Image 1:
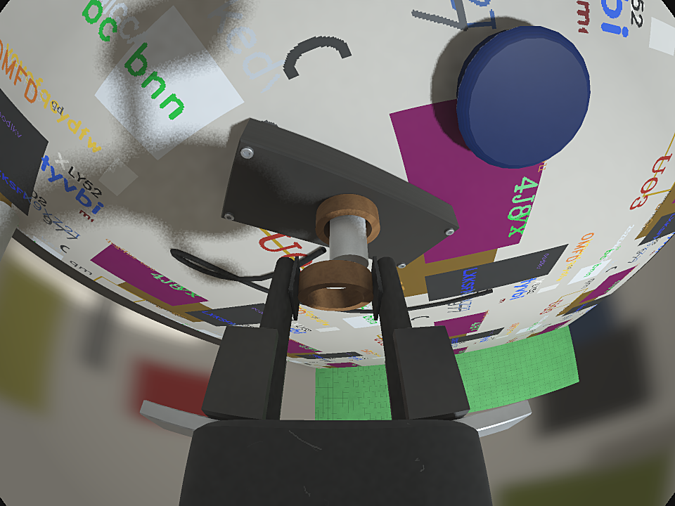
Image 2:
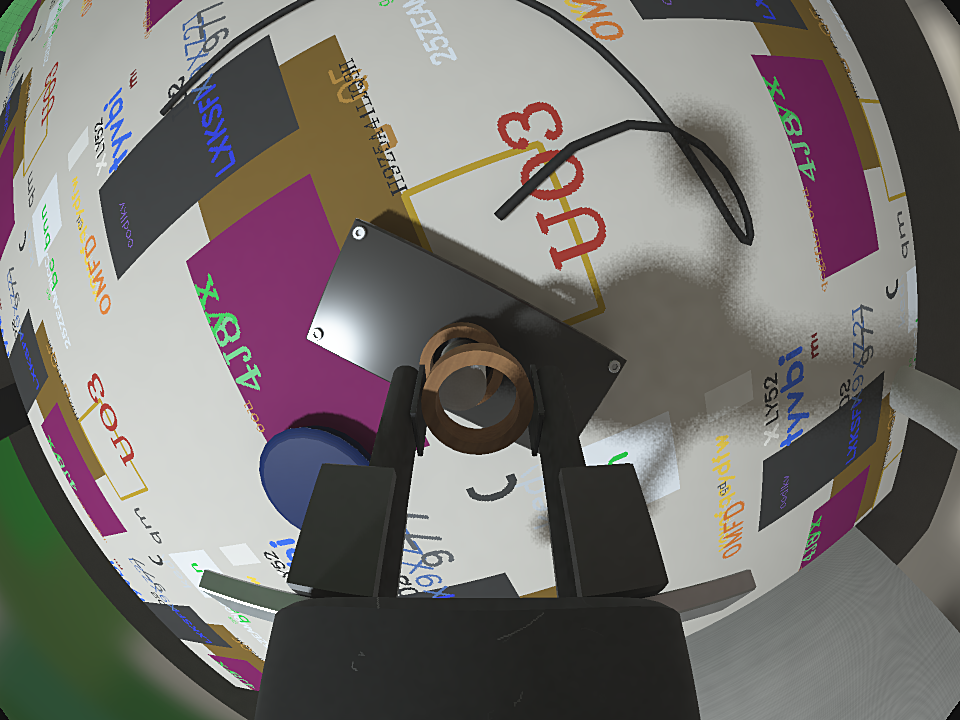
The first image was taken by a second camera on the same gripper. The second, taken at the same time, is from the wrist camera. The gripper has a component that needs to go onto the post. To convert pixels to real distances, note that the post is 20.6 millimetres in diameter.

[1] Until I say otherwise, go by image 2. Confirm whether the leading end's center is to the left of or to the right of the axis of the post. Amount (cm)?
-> 0.7 cm right
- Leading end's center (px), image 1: (335,277)
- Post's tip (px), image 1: (349,264)
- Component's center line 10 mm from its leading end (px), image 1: (335,296)
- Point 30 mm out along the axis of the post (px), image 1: (350,320)
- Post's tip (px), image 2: (458,385)
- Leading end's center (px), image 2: (477,393)
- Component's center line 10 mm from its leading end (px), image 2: (477,404)
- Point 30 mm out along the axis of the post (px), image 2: (453,418)
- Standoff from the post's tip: 0.8 cm
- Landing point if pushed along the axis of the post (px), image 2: (477,386)
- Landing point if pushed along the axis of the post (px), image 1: (335,264)
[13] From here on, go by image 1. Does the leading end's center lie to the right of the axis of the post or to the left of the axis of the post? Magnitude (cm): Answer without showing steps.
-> 0.7 cm left
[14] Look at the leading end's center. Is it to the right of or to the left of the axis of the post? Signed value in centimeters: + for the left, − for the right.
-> +0.7
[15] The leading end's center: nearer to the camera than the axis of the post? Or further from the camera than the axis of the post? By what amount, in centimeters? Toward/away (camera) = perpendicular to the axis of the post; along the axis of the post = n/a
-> 0.1 cm nearer
